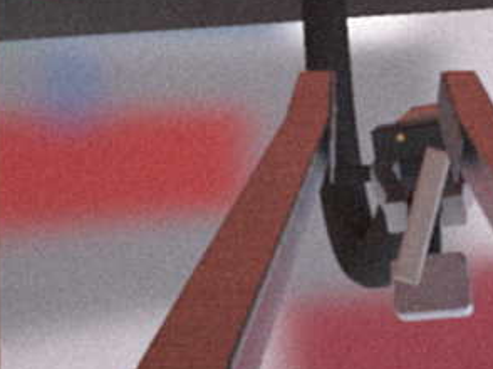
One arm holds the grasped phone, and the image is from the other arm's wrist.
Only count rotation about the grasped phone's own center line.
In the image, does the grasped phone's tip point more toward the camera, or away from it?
toward

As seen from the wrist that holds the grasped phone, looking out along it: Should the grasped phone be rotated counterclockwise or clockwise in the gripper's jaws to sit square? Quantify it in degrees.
clockwise, 22°

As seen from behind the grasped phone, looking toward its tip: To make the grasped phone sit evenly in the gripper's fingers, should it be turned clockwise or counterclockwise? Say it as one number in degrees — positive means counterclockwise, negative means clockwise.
-22

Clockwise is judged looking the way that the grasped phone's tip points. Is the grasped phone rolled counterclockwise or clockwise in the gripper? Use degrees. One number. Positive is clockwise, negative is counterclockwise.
-22

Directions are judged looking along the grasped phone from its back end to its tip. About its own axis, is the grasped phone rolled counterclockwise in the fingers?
yes
